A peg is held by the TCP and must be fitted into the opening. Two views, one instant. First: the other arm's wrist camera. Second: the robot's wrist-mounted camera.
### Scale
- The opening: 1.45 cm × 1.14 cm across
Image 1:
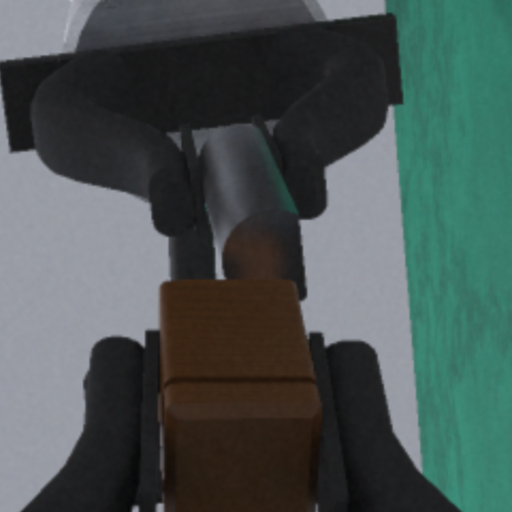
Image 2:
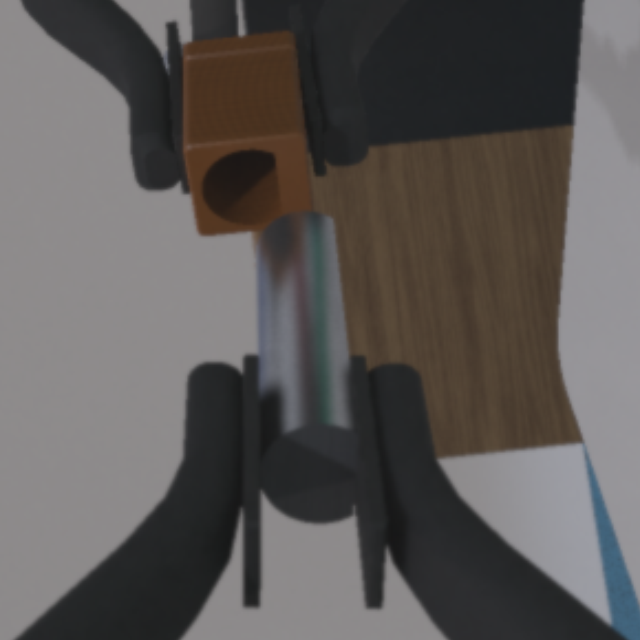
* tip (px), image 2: (304, 254)
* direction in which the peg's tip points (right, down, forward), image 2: [0.01, -0.41, 0.91]
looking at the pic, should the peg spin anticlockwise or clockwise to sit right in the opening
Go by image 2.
anticlockwise
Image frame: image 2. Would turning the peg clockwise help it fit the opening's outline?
No.
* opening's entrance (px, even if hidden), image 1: (226, 336)
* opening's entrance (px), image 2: (250, 187)
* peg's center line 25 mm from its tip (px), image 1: (255, 208)
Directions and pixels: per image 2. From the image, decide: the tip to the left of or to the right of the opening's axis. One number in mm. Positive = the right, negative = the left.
7.0
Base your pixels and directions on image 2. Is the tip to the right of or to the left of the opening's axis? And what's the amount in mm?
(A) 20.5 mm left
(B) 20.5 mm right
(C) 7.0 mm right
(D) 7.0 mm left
C
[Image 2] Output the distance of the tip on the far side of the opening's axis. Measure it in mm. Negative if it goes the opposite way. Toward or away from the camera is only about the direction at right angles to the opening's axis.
6.5
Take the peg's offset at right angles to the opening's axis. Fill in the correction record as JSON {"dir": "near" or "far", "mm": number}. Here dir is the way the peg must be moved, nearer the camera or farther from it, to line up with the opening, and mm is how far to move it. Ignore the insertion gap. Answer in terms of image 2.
{"dir": "near", "mm": 6.5}
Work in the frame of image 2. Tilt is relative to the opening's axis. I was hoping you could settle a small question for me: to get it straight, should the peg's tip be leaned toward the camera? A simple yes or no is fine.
Yes
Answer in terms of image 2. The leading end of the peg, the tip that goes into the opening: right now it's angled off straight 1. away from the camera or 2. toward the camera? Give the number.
1
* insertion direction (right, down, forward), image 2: [-0.03, -0.60, 0.80]
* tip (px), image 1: (273, 260)
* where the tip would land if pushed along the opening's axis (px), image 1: (279, 292)
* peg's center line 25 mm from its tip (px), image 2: (311, 349)
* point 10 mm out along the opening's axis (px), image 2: (253, 232)
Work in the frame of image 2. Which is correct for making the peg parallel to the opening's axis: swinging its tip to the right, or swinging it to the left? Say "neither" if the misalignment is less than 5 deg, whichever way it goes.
neither
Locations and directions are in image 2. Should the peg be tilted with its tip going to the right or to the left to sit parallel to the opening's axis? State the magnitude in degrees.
left, 1 deg
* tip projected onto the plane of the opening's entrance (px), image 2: (300, 217)
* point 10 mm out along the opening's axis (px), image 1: (221, 295)
